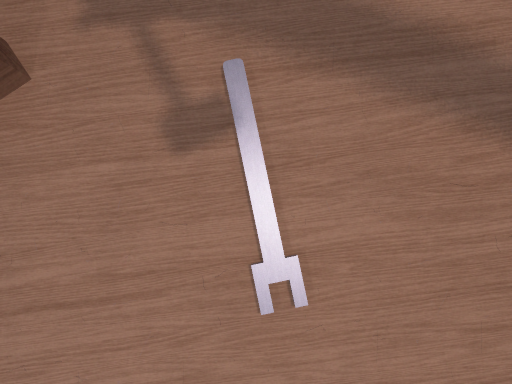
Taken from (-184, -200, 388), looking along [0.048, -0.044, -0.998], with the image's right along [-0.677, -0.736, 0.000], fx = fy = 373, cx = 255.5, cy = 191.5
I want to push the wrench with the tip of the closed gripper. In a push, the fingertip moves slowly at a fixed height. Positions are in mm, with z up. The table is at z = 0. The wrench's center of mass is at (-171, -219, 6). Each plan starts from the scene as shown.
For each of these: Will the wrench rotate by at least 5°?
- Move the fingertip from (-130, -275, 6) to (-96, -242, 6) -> Yes
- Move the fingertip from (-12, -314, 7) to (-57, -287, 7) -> No
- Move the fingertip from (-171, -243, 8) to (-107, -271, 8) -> No
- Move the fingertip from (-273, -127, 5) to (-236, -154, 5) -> No
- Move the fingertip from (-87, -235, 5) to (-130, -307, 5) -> Yes
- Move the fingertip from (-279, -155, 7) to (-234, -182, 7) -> No
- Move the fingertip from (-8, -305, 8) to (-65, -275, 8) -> No
